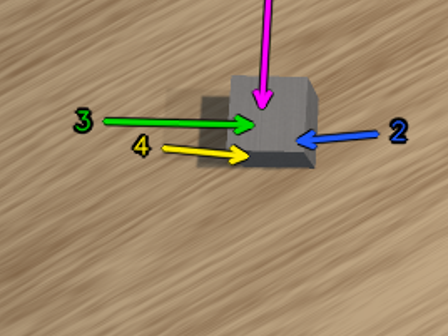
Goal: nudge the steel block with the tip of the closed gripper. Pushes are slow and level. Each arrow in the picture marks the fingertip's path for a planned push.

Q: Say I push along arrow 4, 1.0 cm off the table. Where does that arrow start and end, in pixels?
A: From [164, 148] to [245, 156]

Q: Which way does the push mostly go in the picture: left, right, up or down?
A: right

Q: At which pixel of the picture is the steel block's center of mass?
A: [274, 123]

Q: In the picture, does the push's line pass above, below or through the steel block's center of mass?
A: Below it

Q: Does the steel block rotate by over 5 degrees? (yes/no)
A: yes
